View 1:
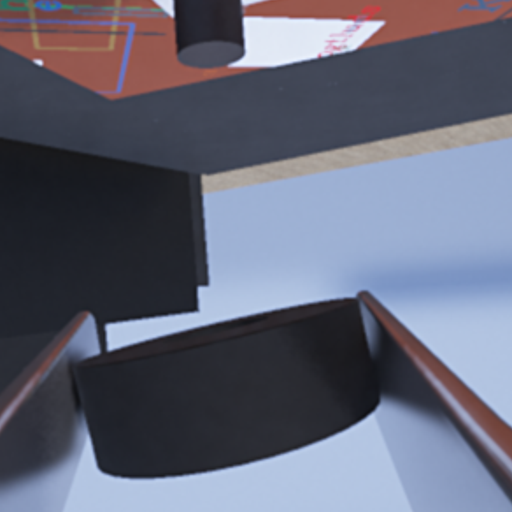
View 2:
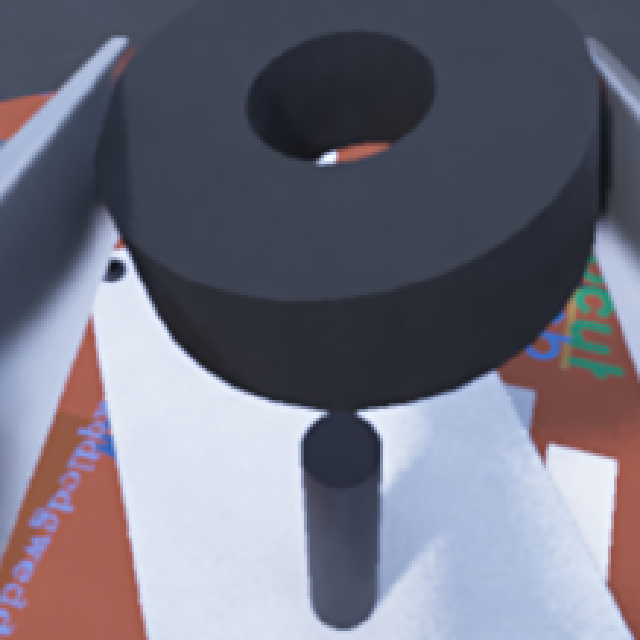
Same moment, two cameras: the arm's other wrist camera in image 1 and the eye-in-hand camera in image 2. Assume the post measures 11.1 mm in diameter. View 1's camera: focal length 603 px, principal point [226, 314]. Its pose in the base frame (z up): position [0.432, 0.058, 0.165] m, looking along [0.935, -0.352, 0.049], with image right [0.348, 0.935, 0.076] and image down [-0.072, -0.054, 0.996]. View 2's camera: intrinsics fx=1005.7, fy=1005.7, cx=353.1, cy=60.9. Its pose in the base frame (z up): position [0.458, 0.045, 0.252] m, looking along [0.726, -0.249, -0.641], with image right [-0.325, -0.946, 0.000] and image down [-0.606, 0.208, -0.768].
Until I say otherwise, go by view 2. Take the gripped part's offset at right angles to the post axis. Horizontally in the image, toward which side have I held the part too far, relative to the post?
The right.
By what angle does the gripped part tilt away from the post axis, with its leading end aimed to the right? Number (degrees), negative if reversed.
9
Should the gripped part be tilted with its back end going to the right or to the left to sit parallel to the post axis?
Right
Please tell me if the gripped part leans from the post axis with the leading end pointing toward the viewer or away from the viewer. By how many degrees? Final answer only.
0°
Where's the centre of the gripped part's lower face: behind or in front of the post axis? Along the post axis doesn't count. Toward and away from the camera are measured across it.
Behind
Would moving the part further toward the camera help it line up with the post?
Yes
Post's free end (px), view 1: [211, 55]
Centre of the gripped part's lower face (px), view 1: [215, 329]
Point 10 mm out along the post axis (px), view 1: [216, 119]
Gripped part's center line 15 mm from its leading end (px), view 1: [235, 415]
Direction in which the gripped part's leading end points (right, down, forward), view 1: [-0.23, -0.97, -0.04]
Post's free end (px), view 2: [341, 448]
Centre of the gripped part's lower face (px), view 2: [365, 206]
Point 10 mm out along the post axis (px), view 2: [340, 406]
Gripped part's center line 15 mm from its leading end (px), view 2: [342, 103]
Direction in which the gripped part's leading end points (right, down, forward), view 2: [0.15, 0.76, 0.64]
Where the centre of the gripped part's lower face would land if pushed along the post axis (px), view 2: [363, 427]
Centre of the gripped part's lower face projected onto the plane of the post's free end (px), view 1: [194, 64]
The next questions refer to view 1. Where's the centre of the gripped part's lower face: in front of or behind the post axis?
Behind
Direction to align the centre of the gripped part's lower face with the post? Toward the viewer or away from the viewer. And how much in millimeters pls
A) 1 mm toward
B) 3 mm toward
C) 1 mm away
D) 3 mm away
B
